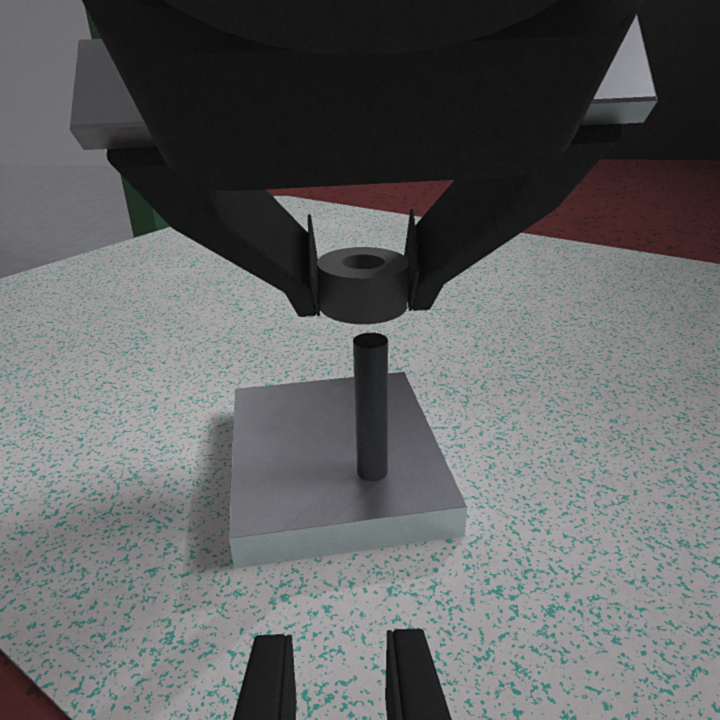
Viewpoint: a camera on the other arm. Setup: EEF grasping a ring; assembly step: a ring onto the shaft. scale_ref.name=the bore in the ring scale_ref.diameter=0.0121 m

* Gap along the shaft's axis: 9.1 mm
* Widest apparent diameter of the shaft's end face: 35 px
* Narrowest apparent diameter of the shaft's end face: 16 px
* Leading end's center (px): x=363, y=305
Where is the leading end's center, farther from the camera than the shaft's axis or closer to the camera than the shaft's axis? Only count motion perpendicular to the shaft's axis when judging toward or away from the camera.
Farther
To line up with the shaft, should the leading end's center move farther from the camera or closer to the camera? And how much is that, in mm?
Closer, 4.0 mm
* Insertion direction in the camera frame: [0.02, 0.87, 0.49]
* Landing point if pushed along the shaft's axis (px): x=363, y=334
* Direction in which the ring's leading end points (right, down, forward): [0.00, 0.87, 0.49]
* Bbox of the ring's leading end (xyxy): [318, 289, 407, 325]
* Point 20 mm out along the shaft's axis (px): x=369, y=274
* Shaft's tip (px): x=370, y=340
